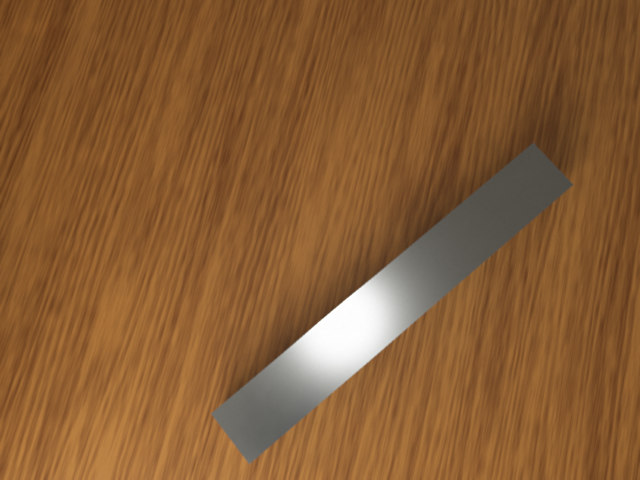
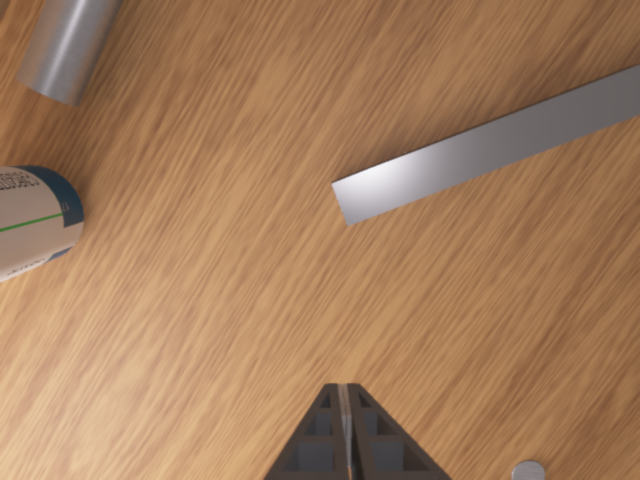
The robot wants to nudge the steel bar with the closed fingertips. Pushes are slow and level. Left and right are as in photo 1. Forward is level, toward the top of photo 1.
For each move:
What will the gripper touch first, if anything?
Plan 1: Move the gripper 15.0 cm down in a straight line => Nothing
